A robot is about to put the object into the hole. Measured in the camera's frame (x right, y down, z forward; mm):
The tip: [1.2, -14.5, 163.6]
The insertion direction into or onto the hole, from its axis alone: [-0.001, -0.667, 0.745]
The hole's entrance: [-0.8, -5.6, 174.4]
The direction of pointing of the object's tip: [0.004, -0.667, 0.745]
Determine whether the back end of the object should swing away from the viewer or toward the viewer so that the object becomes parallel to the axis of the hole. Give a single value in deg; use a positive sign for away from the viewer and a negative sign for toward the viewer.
0

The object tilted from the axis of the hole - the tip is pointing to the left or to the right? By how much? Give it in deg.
0°

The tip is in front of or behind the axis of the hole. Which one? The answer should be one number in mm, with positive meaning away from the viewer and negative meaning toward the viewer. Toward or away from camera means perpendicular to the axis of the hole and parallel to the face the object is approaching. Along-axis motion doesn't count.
-14

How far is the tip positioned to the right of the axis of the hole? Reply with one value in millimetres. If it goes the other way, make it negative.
2
